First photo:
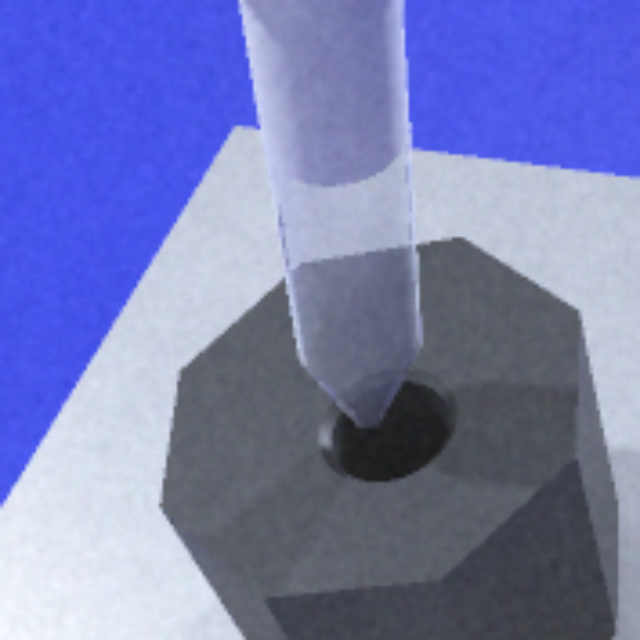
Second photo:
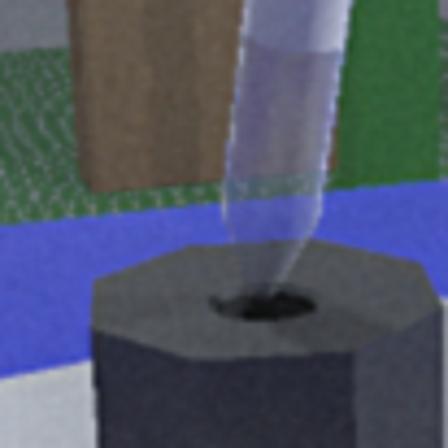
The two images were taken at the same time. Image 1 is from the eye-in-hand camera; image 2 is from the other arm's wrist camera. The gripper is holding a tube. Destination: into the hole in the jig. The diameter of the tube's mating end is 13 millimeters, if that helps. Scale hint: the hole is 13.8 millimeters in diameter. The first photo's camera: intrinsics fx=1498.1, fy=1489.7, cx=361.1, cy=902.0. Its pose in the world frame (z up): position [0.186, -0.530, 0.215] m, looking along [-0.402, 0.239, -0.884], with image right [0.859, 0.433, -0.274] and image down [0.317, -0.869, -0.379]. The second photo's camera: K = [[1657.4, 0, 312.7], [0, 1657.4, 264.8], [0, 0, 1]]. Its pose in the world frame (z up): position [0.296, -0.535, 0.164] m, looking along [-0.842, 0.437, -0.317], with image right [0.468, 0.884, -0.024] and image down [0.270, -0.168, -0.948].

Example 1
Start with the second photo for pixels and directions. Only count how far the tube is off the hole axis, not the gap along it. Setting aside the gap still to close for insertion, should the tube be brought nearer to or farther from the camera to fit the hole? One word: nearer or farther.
nearer
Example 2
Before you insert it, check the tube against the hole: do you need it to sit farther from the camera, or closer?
Closer
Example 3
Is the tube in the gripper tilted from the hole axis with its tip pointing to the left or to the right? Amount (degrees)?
8.5° left
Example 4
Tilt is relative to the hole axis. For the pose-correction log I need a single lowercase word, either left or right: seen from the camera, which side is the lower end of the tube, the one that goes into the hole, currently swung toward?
left
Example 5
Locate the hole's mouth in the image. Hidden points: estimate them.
(266, 301)
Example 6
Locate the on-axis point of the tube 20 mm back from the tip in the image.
(277, 158)
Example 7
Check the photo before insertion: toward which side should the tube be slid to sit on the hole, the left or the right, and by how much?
The right, 1 mm
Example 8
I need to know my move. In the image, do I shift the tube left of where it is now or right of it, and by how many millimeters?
Right of it, 1 mm
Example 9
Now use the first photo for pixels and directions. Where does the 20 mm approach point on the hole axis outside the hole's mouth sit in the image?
(335, 291)
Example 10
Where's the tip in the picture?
(367, 416)
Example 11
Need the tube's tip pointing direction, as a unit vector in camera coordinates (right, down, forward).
[0.08, 0.38, 0.92]
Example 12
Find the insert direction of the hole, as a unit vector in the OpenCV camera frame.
[0.27, 0.38, 0.88]
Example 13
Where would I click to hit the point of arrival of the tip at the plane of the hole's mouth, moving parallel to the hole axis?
(368, 419)
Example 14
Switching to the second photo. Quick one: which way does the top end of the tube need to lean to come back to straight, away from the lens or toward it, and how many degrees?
Away from the lens, 7.5°
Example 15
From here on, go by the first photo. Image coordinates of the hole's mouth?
(387, 425)
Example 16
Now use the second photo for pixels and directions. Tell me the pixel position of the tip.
(259, 292)
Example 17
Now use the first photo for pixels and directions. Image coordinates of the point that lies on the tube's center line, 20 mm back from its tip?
(352, 279)
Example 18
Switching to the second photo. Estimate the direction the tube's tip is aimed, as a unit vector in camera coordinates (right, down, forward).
[-0.13, 0.89, 0.43]
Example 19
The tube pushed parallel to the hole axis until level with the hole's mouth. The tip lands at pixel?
(259, 295)
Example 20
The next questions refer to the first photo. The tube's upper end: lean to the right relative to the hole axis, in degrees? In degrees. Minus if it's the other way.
10.6
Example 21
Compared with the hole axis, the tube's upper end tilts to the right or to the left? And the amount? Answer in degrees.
10.6° right
